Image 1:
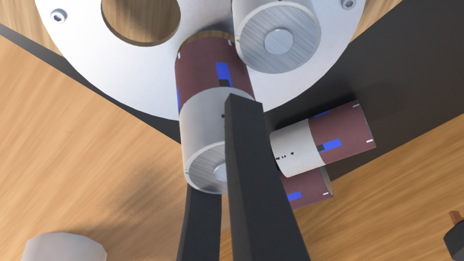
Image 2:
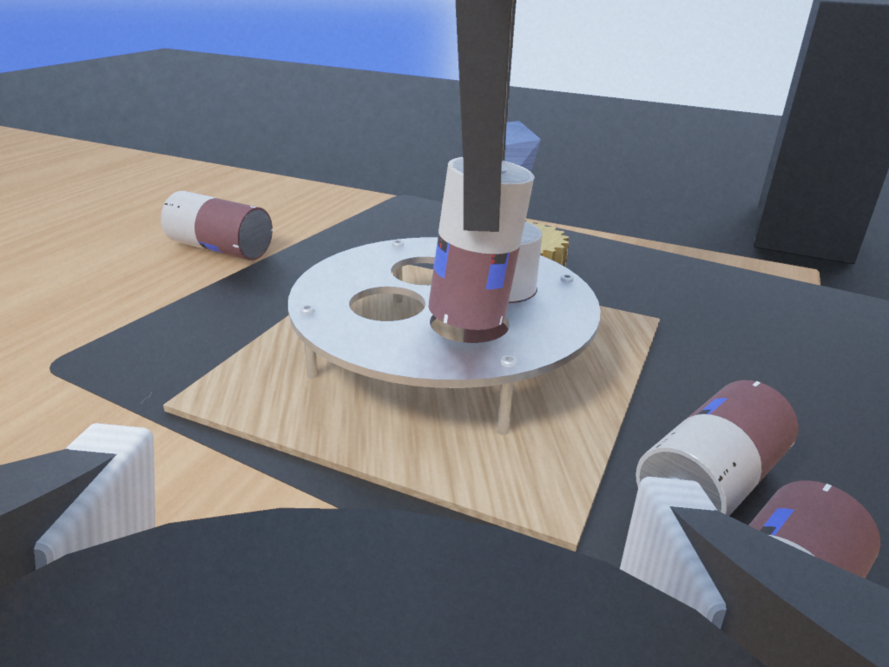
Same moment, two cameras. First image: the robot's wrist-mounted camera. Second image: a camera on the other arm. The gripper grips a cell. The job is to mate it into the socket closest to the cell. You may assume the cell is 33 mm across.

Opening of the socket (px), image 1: [212, 60]
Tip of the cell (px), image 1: [209, 65]
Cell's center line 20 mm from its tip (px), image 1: [215, 94]
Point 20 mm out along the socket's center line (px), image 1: [212, 88]
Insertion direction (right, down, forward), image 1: [-0.05, -0.73, 0.68]
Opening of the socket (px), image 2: [469, 322]
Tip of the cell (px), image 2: [466, 310]
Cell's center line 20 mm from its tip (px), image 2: [474, 267]
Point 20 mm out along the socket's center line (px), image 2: [472, 279]
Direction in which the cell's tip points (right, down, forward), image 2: [-0.14, 0.86, 0.49]
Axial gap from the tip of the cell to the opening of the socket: 5.2 mm
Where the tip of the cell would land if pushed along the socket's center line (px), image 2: [466, 321]
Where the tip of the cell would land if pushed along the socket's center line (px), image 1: [209, 58]
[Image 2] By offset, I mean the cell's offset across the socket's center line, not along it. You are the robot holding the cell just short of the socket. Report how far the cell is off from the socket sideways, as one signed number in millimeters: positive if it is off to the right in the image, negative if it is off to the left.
-1.5 mm
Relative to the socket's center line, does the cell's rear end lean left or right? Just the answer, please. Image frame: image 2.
Right
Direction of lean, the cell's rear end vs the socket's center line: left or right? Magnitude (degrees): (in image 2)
Right, 6 deg
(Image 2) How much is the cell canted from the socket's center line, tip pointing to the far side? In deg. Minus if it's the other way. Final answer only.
-1
